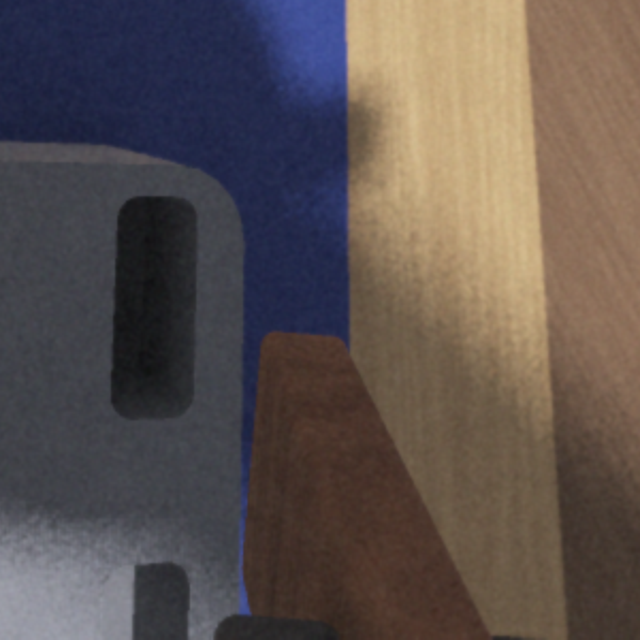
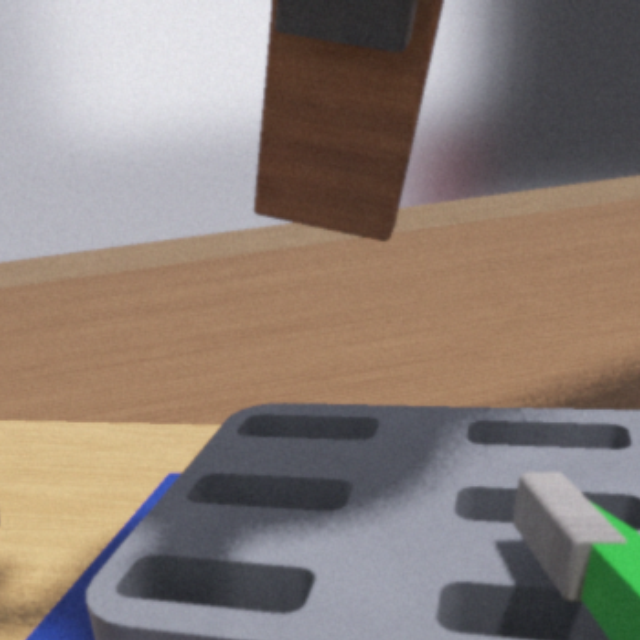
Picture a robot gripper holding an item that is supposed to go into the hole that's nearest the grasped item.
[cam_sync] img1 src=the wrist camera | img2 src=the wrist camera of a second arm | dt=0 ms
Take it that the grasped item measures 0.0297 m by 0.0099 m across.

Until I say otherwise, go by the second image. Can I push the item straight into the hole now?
Not yet. Tilt the item's rear end 10.2° left and 17.6° to the far side, pivoting on its tip. Move the item 6.1 mm left. Then slide it straight in.
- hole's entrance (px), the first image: (155, 305)
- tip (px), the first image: (293, 458)
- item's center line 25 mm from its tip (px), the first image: (350, 634)
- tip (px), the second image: (324, 218)
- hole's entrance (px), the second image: (307, 426)
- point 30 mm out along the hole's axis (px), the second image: (300, 303)
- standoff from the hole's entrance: 47.9 mm
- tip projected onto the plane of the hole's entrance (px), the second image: (333, 426)
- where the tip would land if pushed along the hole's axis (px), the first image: (156, 346)
